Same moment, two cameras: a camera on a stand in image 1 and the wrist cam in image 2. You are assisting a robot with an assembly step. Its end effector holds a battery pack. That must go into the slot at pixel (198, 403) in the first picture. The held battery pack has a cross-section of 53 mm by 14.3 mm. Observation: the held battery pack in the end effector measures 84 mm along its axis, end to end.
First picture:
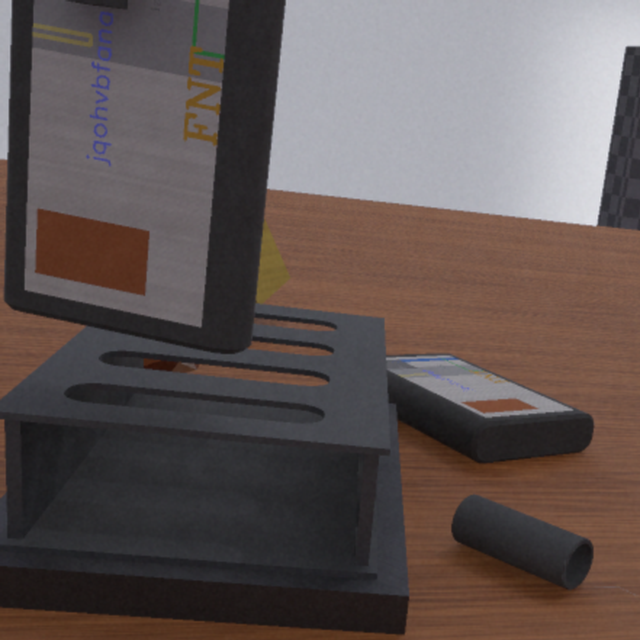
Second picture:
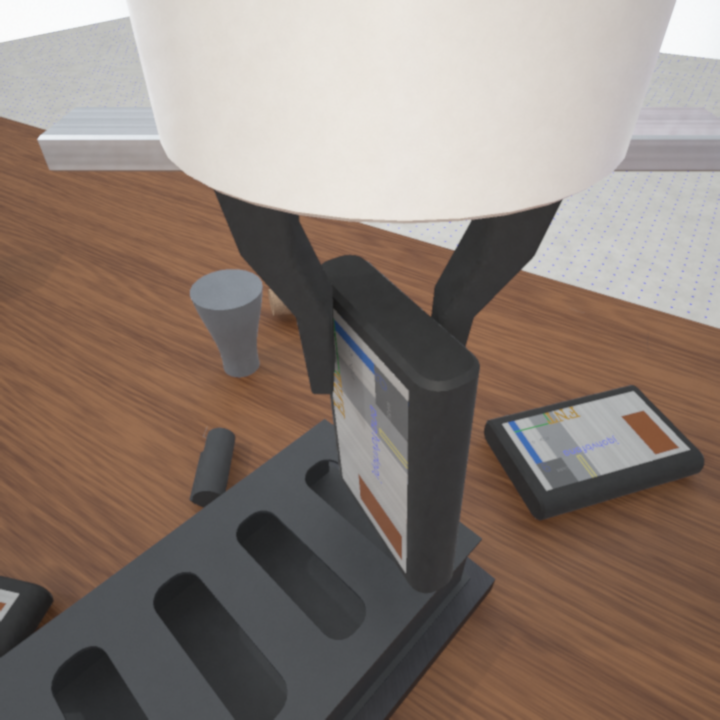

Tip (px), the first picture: [127, 328]
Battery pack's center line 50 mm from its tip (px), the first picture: [143, 78]
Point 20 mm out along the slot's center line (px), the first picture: [201, 311]
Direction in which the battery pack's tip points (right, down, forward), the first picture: [-0.18, 0.93, 0.32]
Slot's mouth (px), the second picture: [364, 508]
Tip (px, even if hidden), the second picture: [391, 520]
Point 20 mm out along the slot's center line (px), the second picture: [364, 474]
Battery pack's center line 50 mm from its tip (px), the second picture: [389, 414]
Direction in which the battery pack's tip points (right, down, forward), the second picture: [0.05, 0.75, 0.66]
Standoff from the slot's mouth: 13.9 mm
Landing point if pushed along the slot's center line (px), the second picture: [390, 542]
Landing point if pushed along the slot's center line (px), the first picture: [127, 391]
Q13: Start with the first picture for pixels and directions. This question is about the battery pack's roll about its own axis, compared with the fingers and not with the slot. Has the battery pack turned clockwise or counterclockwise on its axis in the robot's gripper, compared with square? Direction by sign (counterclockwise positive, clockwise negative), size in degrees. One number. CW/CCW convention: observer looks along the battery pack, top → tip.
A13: 29
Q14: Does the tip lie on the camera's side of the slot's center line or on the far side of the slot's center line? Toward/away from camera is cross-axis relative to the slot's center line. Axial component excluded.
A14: Far side
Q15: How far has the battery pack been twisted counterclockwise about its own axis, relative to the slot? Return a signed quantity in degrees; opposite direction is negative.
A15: -17
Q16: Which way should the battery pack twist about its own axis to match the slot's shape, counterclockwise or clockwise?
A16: Counterclockwise
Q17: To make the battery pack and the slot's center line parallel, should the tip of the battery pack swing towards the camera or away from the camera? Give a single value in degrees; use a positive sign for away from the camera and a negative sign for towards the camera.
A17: 1
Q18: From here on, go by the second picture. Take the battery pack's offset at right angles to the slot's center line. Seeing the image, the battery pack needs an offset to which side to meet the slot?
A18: The left
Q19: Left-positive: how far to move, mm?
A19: 9.5 mm
